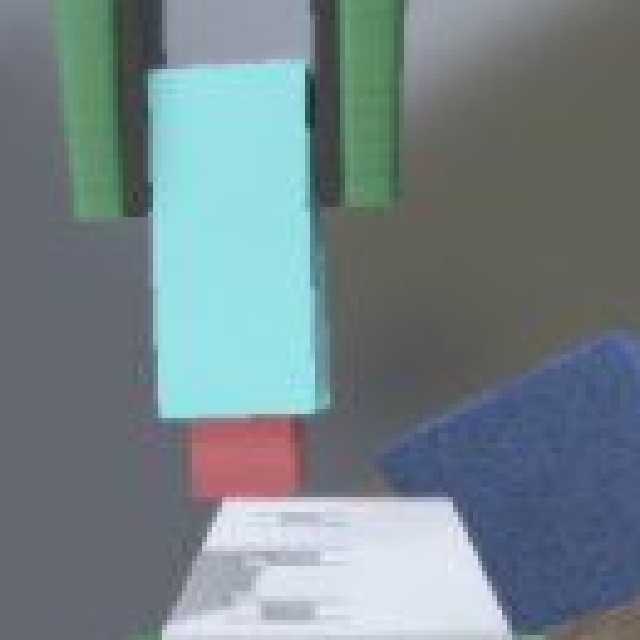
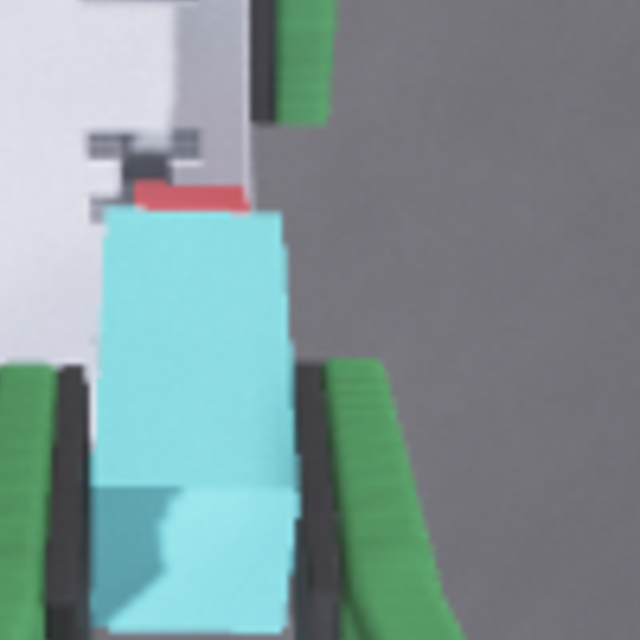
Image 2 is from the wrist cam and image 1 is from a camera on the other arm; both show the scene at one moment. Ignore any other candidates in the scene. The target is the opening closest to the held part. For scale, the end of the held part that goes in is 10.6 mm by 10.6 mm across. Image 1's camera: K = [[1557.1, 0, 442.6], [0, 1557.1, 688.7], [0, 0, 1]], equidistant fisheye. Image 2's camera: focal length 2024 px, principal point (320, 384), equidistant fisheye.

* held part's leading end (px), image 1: (251, 491)
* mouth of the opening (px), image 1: (295, 554)
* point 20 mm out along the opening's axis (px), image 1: (295, 368)
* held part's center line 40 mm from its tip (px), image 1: (237, 119)
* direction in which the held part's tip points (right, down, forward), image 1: [0.03, 0.97, 0.22]
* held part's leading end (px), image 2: (188, 227)
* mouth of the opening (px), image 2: (143, 179)
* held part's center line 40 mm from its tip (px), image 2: (190, 522)
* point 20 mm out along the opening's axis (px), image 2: (131, 298)
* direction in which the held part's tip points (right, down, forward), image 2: [-0.05, -0.66, 0.75]
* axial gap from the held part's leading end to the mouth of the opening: 6.7 mm
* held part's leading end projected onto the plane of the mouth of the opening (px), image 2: (191, 189)
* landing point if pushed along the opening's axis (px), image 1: (252, 552)

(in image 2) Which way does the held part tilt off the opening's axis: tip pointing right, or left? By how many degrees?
left, 2.6°

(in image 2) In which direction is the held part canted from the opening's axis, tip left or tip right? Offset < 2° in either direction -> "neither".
left

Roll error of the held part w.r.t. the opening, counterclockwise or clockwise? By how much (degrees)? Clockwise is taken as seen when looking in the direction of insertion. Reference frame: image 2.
clockwise, 4.2°

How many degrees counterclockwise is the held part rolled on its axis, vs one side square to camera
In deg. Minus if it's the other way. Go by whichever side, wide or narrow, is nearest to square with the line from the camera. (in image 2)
-3.1

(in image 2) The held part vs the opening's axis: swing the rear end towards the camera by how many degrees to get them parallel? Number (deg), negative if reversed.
+2.8

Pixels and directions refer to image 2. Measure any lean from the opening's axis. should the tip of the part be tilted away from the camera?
yes
